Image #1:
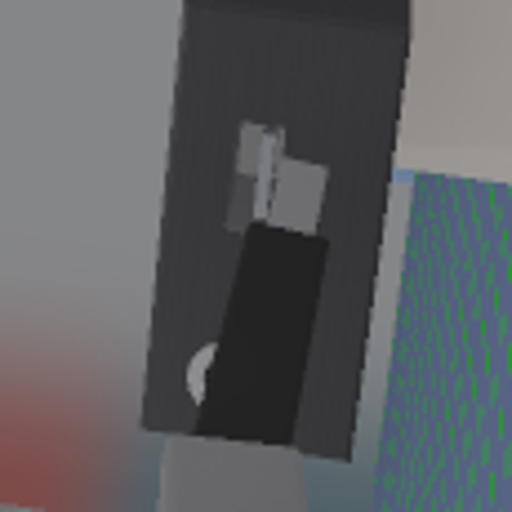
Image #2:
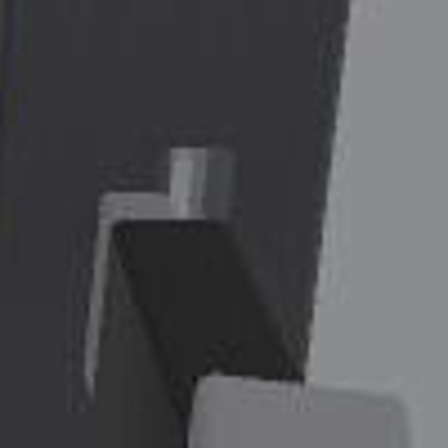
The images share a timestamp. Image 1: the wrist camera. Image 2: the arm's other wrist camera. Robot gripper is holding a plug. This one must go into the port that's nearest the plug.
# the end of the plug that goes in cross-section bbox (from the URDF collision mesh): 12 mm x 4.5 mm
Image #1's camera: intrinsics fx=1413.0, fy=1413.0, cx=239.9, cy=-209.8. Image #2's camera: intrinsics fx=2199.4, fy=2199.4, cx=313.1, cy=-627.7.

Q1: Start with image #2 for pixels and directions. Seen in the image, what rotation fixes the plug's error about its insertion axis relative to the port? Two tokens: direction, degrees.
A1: anticlockwise 3
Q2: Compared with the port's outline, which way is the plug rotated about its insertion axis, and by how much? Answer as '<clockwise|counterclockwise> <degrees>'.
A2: clockwise 3
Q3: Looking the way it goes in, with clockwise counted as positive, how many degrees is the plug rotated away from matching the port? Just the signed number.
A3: +3
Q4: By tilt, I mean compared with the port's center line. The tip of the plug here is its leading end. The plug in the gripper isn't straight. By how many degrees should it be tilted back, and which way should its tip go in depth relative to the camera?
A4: 13°, tip toward the camera
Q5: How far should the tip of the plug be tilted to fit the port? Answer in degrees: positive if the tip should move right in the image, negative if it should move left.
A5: +7°
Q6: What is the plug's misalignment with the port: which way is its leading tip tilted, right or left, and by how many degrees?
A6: Left, 7 degrees
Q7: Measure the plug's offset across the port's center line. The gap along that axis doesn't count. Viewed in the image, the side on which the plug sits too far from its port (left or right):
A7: Left
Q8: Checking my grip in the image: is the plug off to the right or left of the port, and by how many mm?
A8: Left, 5 mm
